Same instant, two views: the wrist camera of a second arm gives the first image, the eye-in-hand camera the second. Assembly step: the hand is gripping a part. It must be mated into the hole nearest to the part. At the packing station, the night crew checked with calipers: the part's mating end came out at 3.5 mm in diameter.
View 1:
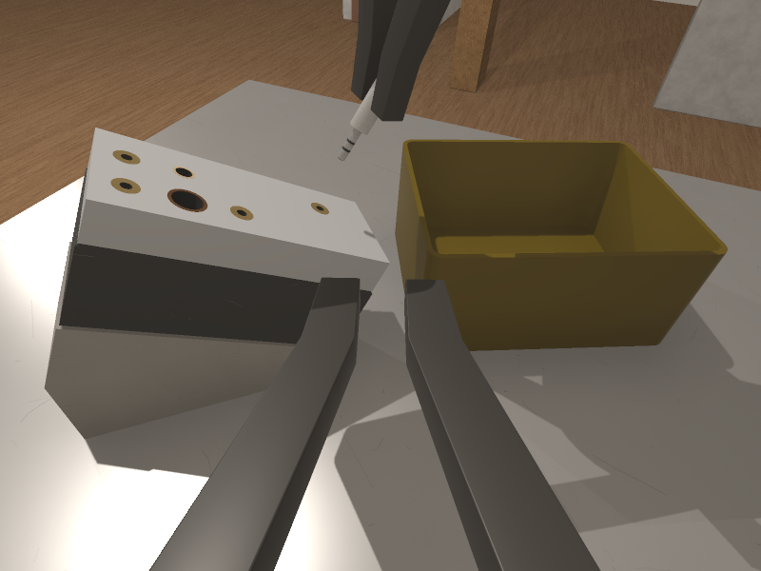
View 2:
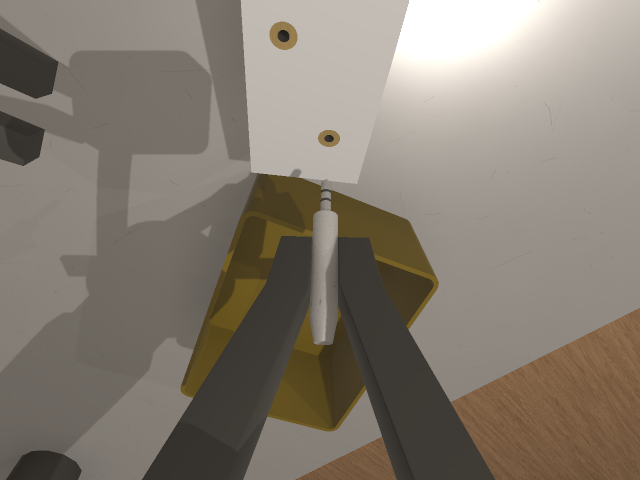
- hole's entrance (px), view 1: (319, 208)
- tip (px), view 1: (340, 159)
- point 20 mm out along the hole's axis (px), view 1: (340, 168)
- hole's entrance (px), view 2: (329, 138)
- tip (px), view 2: (326, 181)
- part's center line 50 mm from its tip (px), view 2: (323, 325)
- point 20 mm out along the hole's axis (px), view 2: (327, 177)
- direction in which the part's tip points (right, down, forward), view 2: [0.02, -0.89, 0.45]
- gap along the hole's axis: 0.0240 m
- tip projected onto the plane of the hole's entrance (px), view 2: (328, 134)
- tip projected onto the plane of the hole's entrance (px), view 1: (316, 207)
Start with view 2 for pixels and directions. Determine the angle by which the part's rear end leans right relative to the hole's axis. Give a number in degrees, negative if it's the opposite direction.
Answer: +1
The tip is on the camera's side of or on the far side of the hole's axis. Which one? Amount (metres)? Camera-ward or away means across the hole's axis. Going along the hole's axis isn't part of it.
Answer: camera's side, 0.0020 m
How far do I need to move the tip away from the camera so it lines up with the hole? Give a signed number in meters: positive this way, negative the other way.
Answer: +0.0020
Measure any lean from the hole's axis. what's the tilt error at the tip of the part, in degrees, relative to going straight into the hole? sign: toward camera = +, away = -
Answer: +6°
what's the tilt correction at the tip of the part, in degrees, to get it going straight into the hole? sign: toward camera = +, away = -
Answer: -6°
